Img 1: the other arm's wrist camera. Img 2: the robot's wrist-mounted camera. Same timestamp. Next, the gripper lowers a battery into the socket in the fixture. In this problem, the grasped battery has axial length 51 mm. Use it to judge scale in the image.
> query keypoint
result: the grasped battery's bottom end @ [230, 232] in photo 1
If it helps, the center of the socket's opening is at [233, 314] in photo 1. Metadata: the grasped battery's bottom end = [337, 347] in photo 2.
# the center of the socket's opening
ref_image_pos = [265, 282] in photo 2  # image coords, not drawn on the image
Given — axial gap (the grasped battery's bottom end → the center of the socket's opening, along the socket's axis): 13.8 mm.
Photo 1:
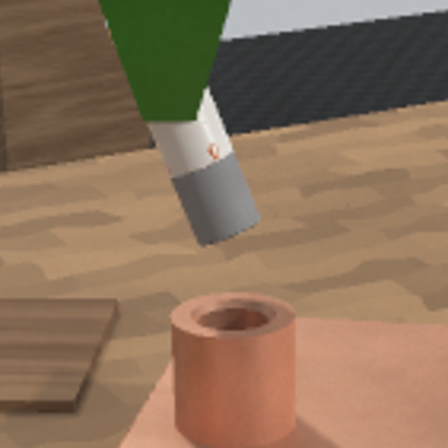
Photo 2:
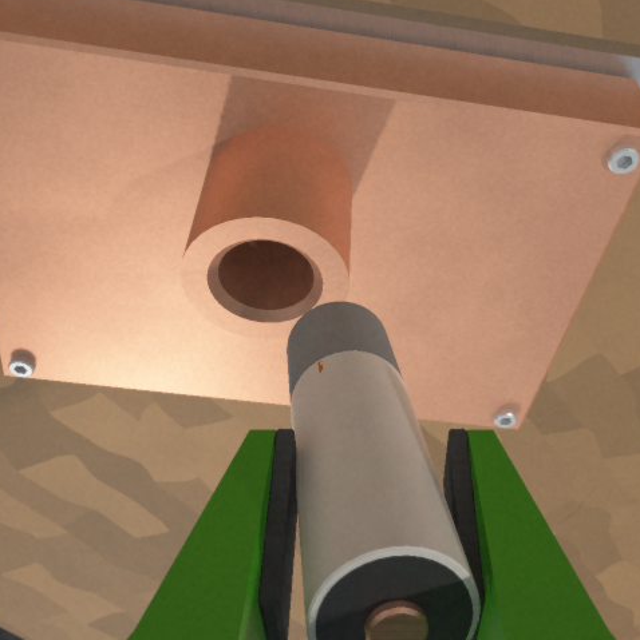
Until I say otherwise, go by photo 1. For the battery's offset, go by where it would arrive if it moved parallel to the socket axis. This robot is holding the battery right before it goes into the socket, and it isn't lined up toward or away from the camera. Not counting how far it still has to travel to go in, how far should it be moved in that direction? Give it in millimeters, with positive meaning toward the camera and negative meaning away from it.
+11.7 mm
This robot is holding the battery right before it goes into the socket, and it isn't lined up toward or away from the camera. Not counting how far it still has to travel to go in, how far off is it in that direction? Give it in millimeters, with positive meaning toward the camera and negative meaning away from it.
-11.7 mm
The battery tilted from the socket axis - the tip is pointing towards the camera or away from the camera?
Towards
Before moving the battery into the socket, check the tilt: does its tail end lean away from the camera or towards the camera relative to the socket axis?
Away
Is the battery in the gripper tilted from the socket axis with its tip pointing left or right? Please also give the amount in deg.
21° right
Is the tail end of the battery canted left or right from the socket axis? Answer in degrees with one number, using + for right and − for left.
-21
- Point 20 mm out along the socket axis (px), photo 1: [231, 221]
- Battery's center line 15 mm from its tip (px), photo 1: [202, 166]
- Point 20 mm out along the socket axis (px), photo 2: [249, 384]
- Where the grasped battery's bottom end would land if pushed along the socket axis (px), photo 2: [340, 279]
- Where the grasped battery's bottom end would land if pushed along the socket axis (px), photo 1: [231, 294]
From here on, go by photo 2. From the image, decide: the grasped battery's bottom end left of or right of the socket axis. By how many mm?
11.5 mm right
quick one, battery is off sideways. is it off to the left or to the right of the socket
to the right
